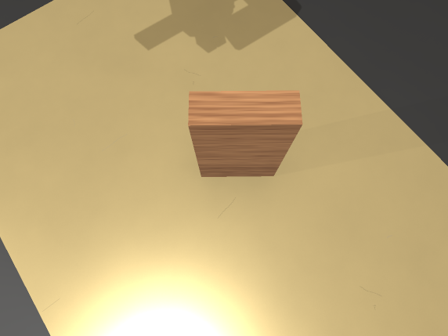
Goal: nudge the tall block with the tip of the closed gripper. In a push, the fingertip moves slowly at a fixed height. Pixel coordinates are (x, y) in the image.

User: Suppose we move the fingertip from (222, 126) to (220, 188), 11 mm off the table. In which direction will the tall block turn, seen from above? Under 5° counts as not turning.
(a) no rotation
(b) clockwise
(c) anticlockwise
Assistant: c
